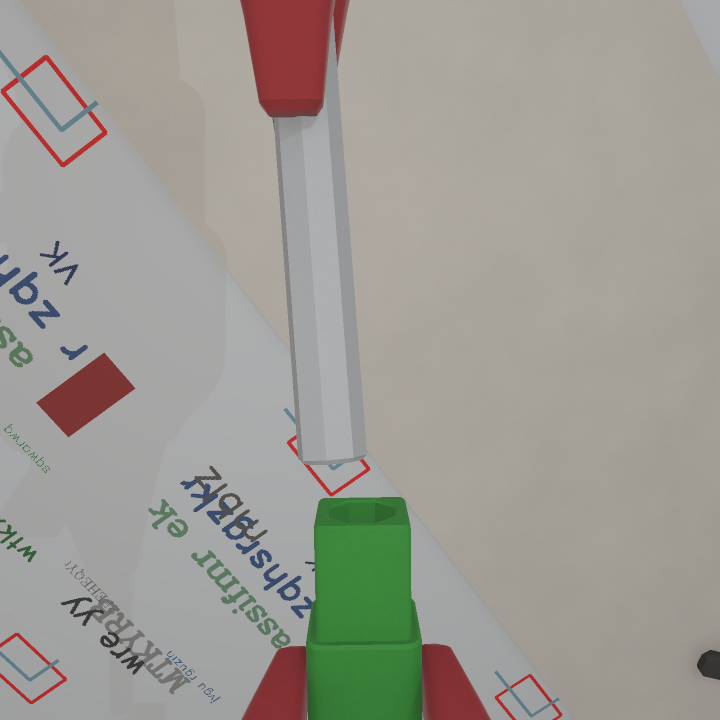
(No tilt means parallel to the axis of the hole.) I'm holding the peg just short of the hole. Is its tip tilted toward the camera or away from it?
Toward the camera.
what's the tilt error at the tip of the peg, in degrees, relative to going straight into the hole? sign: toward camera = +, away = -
+9°
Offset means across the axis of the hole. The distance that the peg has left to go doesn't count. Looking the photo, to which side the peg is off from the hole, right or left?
Left
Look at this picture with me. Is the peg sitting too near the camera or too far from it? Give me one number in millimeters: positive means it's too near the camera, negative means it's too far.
+10.6 mm
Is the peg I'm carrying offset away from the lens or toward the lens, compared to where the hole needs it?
It's offset toward the lens.
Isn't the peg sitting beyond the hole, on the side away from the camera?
No
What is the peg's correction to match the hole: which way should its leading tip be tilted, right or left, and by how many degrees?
Left, 3 degrees
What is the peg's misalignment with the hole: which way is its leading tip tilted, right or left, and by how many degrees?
Right, 3 degrees
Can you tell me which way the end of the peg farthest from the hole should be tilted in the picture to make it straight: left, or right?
Right
